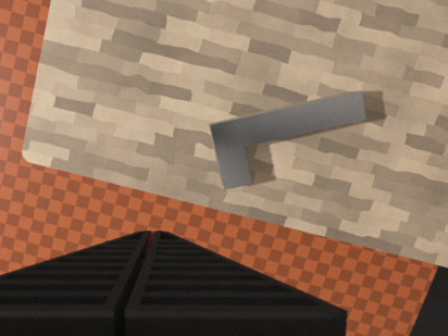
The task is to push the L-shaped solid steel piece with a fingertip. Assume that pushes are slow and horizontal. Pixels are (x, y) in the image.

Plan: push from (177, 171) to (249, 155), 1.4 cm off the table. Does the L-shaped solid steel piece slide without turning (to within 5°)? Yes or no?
No
